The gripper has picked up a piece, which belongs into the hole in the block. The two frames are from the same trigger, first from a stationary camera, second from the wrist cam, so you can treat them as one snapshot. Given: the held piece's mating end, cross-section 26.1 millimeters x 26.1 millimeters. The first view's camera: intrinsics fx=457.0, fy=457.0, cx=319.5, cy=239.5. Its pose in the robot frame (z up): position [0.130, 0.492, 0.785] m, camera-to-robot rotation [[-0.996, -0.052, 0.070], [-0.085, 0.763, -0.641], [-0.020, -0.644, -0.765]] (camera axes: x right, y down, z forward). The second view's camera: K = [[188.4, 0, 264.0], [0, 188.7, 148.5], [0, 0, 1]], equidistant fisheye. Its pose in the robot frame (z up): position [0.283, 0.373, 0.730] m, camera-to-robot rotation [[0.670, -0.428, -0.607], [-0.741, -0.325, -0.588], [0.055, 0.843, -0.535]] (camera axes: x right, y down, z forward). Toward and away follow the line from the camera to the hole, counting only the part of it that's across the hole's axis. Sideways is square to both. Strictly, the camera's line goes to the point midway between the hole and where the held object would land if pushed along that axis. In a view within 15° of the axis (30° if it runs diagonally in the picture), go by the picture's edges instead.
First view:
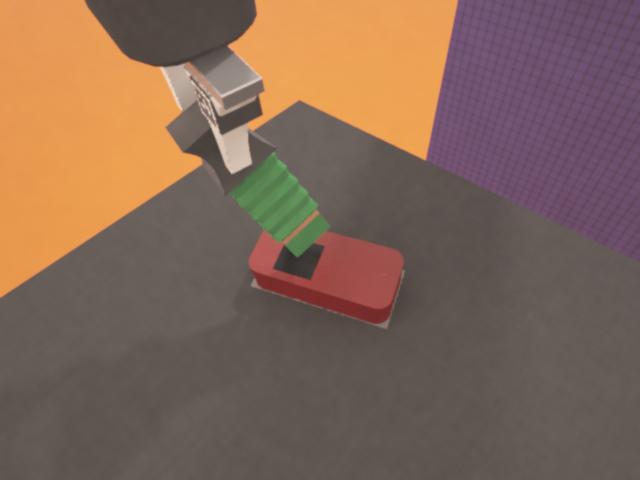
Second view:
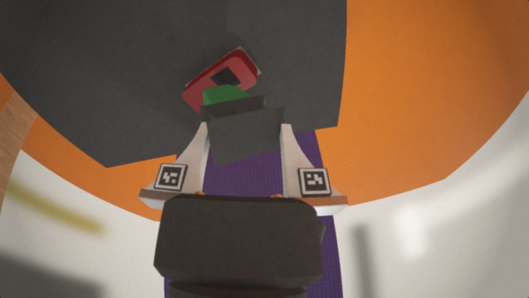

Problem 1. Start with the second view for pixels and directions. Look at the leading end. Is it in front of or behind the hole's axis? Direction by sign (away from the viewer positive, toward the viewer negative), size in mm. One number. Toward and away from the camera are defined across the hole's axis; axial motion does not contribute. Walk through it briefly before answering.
The second view: leading end at [217, 97], hole at [225, 80]
The first view: leading end at [305, 233], hole at [299, 257]
Let g be the gap along the axis, d the offset away from the second view's camera, and s the offset to the right in the second view
s ≈ -1.0 mm
In the second view it looks 20.2 mm out along the axis: 0.53 g + 0.85 d = 20.2
In the first view it looks 6.9 mm across the axis (right is positive): 1.0 d = 6.9
Solving: g = 27.0 mm, d = 6.9 mm
Final answer: 6.9
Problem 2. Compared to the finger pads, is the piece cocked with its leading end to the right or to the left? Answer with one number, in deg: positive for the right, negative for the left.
-24
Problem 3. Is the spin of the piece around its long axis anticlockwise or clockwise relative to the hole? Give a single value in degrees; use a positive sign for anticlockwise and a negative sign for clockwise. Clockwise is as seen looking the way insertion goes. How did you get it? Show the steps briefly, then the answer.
Across its leading end, its midline runs from [206, 99] to [229, 95]
Matched to the hole, that would run from [209, 105] to [226, 89]
So it's rolled about 35° clockwise
Final answer: -35
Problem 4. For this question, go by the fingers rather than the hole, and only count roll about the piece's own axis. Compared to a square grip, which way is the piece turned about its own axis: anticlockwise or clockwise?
anticlockwise
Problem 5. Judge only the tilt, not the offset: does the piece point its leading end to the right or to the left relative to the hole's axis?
left
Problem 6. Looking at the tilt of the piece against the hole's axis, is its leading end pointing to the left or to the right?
left
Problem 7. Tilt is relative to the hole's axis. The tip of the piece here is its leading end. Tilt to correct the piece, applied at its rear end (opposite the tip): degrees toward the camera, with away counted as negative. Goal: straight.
-26°
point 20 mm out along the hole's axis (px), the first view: [295, 241]
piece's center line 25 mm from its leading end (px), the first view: [280, 206]
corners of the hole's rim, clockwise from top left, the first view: [288, 235], [325, 246], [310, 280], [272, 268]
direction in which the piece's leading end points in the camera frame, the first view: [0.54, 0.60, 0.59]
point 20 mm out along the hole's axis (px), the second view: [222, 89]
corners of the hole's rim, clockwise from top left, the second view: [209, 77], [227, 65], [241, 82], [224, 93]
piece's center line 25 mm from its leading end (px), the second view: [223, 104]
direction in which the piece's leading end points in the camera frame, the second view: [-0.43, -0.50, 0.75]
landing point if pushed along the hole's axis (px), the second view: [222, 84]
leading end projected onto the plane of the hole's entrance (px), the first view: [309, 256]
